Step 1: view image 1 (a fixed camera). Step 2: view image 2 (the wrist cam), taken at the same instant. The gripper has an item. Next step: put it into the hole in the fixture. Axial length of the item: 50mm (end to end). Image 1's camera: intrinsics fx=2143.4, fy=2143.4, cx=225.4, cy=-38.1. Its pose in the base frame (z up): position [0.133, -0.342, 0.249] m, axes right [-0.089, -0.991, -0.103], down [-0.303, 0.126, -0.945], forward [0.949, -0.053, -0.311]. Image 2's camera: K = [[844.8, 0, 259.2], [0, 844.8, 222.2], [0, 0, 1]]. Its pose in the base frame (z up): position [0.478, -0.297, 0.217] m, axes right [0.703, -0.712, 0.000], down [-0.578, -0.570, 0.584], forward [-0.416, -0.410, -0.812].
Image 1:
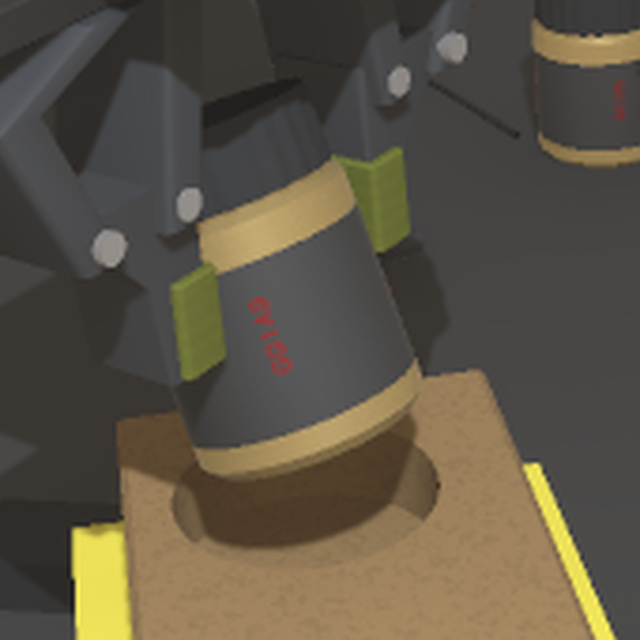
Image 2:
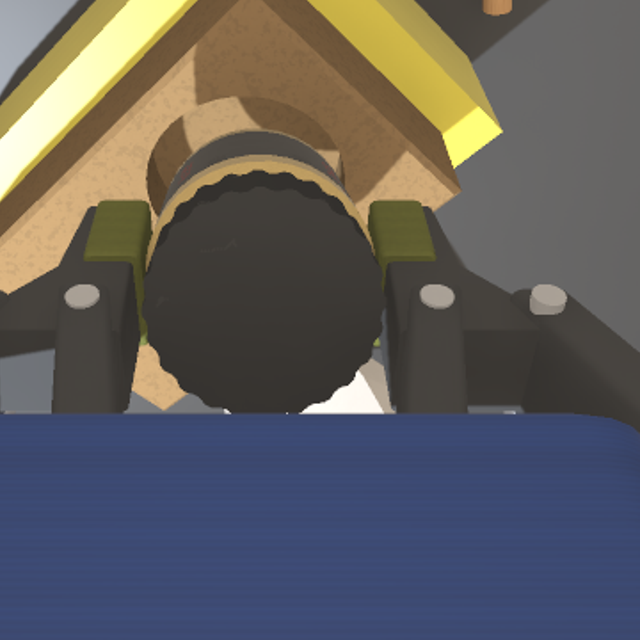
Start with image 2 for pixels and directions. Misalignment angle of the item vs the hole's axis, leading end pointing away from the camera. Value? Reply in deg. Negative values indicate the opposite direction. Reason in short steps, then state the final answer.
If it were straight, the item would be seen about 35° from end-on
It's seen about 14° from end-on
Its back end leans 35 - 14 = 21° closer to the camera, so its leading end points farther from the camera
So: 21

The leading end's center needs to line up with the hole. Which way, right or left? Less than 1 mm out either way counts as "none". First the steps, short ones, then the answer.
Leading end at (255, 217), hole at (245, 185)
Gap along the axis ≈ 9.2 mm
Pushed straight in, it lands at (255, 191)
Its miss has a component of 10.2 px right
Scale that way ≈ 4.96 px/mm
Offset = 10.2 / 4.96 = 2.1 mm
So: Left

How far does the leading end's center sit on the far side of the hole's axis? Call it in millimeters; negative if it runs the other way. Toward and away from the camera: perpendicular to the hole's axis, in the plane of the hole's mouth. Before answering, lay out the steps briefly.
Image 2: leading end at (255, 217), hole at (245, 185)
Image 1: leading end at (315, 432), hole at (305, 490)
Let g be the gap along the axis, d the offset away from image 2's camera, and s the offset to the right in image 2
s ≈ 2.1 mm
In image 2 it looks 6.2 mm out along the axis: 0.55 g + 0.84 d - 0.01 s = 6.2
In image 1 it looks 8.1 mm out along the axis: 0.85 g - 0.36 d + 0.39 s = 8.1
Solving: g = 9.2 mm, d = 1.4 mm
So: 1.4

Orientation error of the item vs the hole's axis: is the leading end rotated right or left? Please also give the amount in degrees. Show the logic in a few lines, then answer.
Leading end at (255, 217)
30 mm back along its center line: (260, 263)
If it were straight, that would be at (254, 323)
The difference has a component of 4.0 px right
At about 6.18 px/mm, that's 4.0 / 6.18 = 0.6 mm
Its back end leans asin(0.6 / 30) = 1° that way, so its leading end points left
So: Left, 1°
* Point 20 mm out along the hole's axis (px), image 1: (292, 371)
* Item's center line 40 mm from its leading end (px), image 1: (219, 180)
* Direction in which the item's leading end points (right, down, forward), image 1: [0.35, 0.93, 0.04]
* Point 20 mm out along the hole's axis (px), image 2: (244, 245)
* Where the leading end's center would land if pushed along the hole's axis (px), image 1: (321, 486)

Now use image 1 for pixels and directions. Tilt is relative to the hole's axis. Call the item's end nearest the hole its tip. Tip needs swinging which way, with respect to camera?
Away from the camera.

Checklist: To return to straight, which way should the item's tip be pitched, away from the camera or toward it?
The tip should be pitched 16° away from the camera.

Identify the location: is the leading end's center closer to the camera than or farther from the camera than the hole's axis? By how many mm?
Farther, 0.6 mm
